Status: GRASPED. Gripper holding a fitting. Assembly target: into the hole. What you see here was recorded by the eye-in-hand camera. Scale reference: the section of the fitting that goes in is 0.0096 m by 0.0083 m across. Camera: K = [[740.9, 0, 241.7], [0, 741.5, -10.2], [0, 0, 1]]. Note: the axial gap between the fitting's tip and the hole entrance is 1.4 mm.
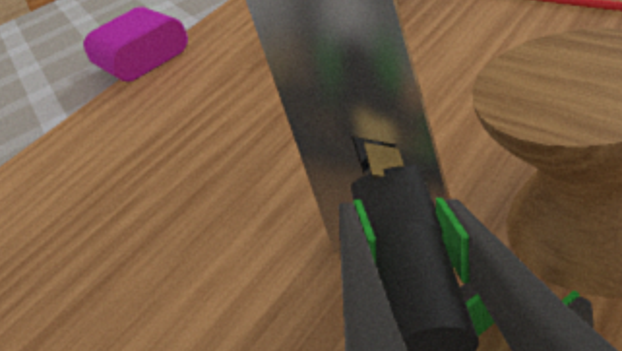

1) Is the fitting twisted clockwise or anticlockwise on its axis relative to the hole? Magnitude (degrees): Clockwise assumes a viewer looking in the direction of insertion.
0 deg

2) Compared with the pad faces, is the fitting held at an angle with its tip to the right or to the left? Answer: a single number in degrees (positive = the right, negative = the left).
0

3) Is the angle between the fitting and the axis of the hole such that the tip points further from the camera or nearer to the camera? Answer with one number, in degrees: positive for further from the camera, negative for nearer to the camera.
-1

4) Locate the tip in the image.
[378, 153]

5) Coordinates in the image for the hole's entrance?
[370, 151]

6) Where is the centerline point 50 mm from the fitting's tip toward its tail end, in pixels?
[416, 289]

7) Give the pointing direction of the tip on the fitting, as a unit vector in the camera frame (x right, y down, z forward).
[0.01, -0.37, 0.93]

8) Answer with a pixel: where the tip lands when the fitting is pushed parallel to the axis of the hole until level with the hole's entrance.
[377, 150]

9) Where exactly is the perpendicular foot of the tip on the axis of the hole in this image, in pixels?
[371, 154]
